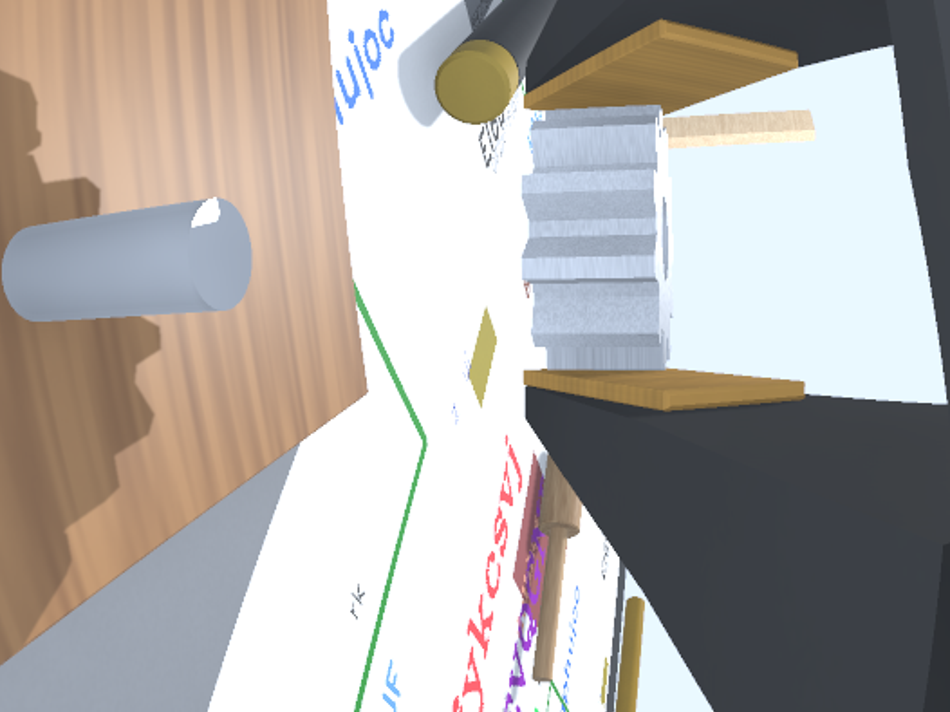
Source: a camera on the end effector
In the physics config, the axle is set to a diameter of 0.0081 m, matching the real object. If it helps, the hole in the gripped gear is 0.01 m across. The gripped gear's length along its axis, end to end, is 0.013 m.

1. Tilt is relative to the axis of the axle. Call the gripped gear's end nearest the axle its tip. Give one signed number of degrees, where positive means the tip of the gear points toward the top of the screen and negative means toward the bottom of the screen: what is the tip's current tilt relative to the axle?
2
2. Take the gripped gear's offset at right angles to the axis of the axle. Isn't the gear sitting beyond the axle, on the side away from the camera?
Yes
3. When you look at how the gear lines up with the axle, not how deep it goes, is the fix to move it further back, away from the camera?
No
